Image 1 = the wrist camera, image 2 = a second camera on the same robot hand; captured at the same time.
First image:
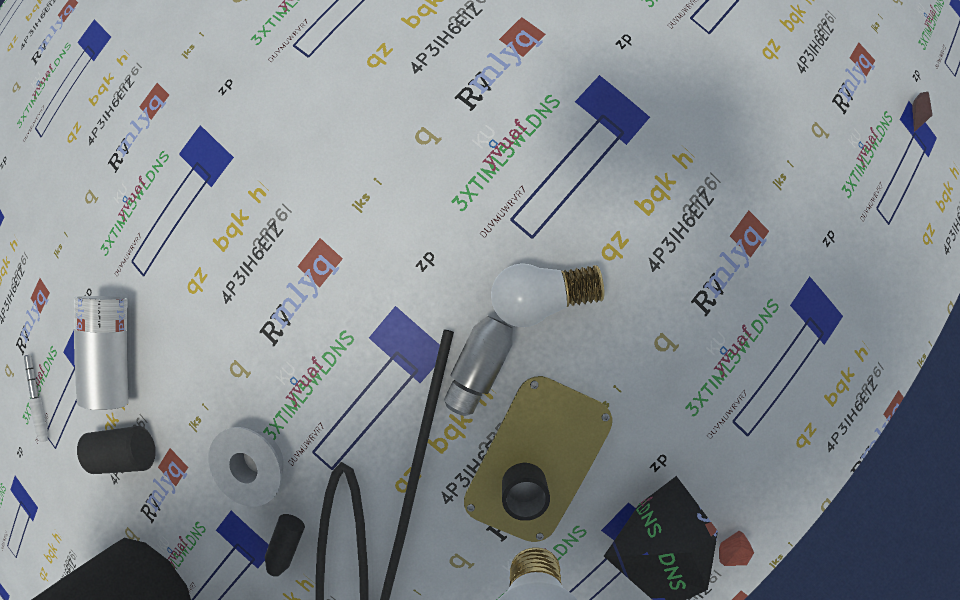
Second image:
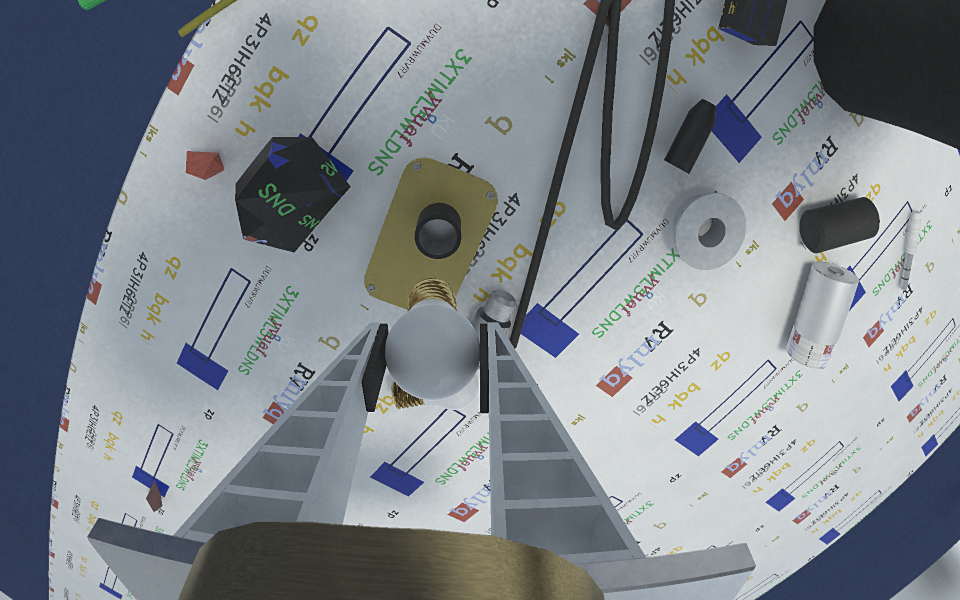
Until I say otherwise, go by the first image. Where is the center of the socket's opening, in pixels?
(526, 499)
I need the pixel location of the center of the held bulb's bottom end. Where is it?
(534, 566)
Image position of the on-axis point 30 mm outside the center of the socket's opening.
(529, 529)
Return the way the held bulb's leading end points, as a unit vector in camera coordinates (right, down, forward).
[0.08, -0.02, 1.00]
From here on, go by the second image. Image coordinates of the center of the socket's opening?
(437, 237)
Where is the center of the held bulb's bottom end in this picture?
(432, 298)
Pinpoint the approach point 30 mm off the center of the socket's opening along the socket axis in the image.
(435, 262)
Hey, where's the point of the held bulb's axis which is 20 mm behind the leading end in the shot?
(432, 326)
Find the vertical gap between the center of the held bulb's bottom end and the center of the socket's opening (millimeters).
60.7
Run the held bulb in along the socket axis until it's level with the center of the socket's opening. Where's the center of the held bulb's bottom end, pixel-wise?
(437, 239)
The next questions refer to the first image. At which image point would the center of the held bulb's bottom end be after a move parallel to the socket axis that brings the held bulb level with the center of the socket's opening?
(526, 497)
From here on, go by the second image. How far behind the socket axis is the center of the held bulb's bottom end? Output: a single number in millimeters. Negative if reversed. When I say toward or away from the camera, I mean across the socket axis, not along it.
0.9
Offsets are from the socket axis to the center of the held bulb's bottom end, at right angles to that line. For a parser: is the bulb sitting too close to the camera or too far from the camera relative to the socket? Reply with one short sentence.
It is too far from the camera.
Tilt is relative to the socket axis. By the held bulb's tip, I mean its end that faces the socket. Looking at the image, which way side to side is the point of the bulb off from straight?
Left
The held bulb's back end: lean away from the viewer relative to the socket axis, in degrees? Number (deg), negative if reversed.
-1
